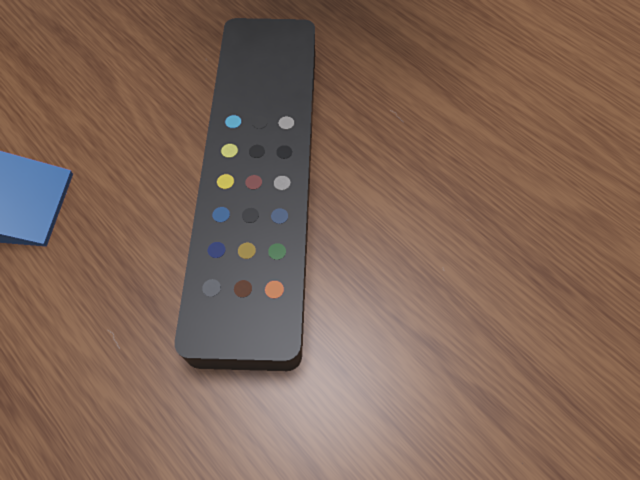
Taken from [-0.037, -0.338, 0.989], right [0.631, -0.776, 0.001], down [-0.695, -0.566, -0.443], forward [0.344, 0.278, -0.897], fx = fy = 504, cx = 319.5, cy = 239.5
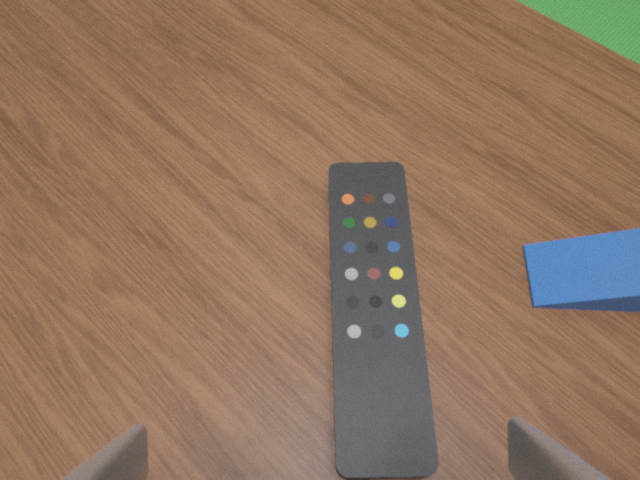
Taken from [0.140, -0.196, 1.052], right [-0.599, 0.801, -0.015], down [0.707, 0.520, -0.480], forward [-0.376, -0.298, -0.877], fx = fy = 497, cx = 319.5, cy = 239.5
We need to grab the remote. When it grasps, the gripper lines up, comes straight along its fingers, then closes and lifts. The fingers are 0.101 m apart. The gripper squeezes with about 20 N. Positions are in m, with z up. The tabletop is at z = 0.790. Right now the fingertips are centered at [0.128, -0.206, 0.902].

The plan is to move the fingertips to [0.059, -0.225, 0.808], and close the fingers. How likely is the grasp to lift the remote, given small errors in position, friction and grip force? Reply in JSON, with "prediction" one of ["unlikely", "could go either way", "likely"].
{"prediction": "could go either way"}
